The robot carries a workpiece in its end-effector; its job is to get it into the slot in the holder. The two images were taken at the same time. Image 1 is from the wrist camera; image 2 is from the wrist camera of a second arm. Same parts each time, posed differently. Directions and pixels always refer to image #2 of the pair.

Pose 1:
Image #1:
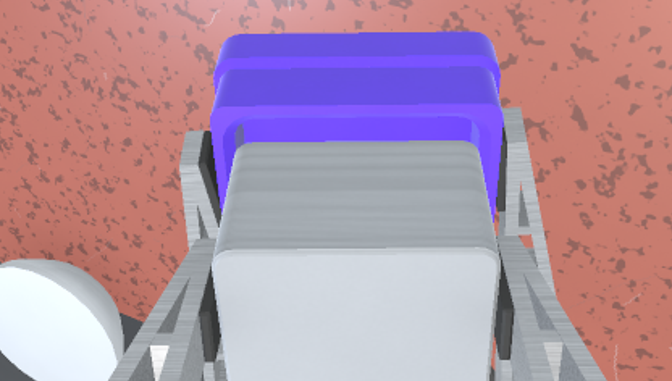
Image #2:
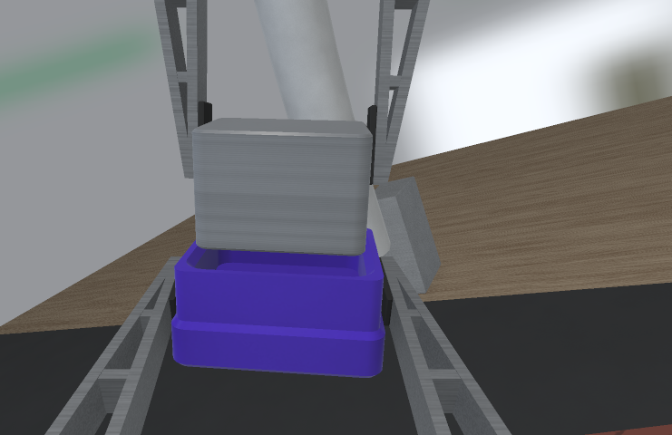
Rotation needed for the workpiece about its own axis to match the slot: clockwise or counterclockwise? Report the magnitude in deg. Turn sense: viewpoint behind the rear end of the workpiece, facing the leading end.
0.0°
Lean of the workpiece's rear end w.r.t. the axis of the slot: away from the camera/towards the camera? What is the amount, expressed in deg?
0.0°
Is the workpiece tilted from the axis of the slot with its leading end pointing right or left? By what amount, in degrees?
0.0°
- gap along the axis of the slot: 4.2 mm

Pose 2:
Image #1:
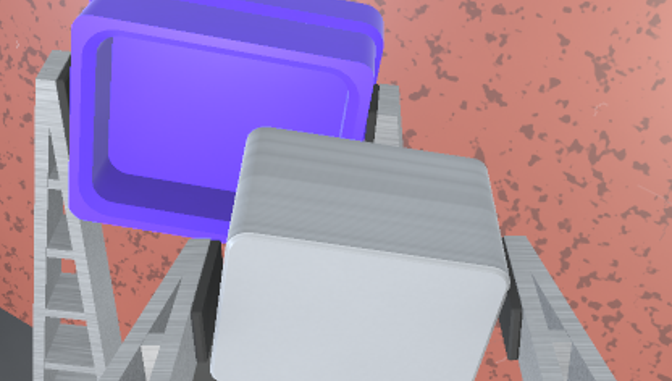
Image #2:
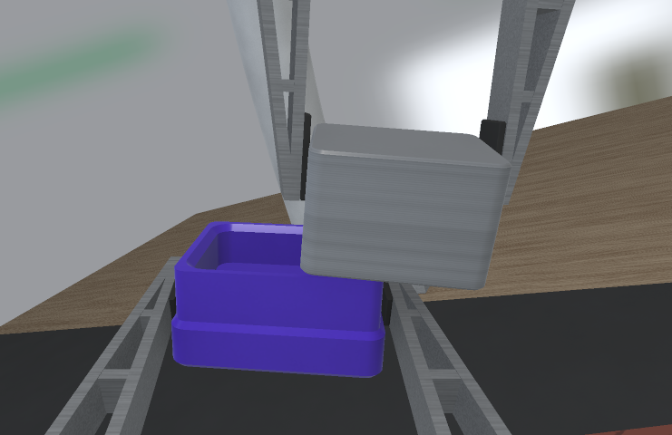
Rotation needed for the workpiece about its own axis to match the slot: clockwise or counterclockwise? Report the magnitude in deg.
counterclockwise, 0.5°
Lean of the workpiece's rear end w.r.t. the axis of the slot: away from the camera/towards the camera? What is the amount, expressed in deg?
towards, 4.5°
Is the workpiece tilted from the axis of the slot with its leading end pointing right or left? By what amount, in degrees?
left, 2.7°
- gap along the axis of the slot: 2.3 mm

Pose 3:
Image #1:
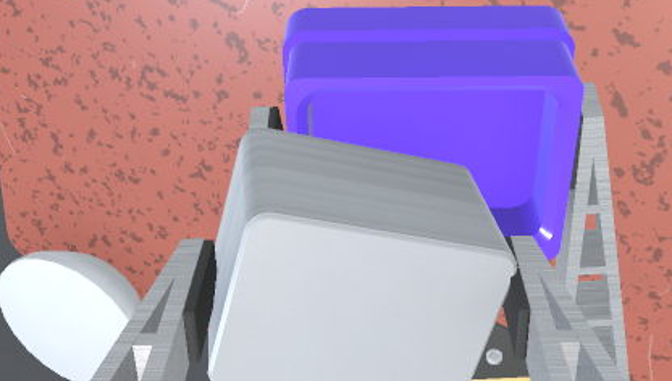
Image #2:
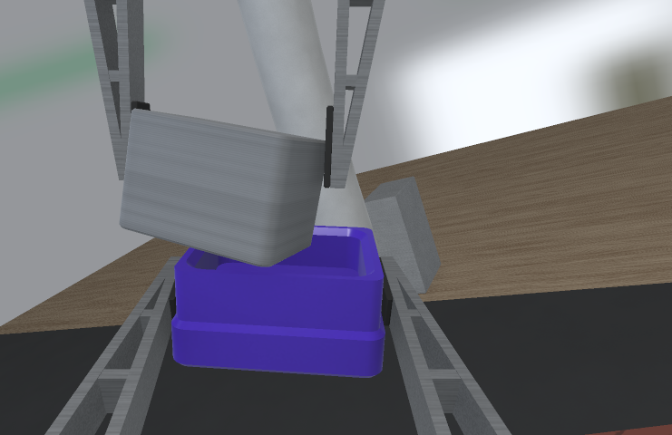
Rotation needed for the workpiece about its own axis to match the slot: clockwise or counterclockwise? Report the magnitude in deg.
counterclockwise, 17.0°
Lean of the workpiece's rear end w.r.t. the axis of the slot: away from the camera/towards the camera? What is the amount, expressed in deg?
away, 5.5°
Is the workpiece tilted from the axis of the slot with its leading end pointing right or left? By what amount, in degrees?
left, 9.1°
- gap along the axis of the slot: 4.6 mm

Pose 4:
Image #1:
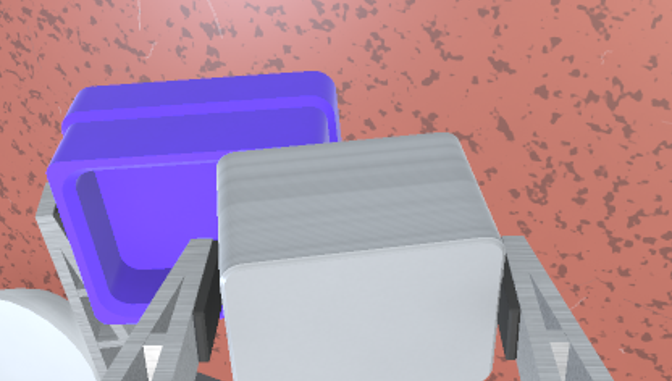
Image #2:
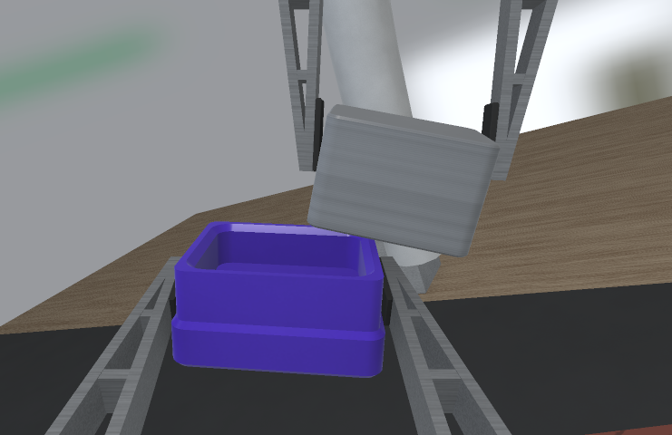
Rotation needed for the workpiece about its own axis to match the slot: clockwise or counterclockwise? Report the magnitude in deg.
counterclockwise, 3.9°
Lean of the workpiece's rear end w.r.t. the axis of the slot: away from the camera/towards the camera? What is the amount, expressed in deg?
towards, 1.4°
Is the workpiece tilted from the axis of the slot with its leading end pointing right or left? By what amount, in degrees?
left, 8.6°
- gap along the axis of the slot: 5.4 mm

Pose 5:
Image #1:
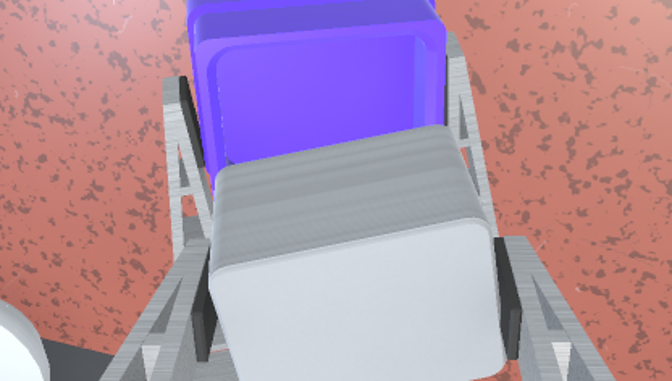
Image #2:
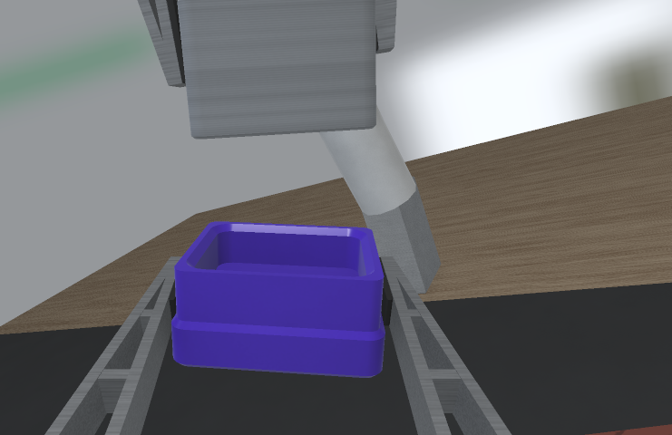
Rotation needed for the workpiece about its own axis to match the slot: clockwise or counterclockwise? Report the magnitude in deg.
clockwise, 8.6°
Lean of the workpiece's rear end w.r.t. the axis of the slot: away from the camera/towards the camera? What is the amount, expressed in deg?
away, 1.1°
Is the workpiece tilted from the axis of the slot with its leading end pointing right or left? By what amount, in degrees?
right, 4.0°
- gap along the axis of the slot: 34.3 mm
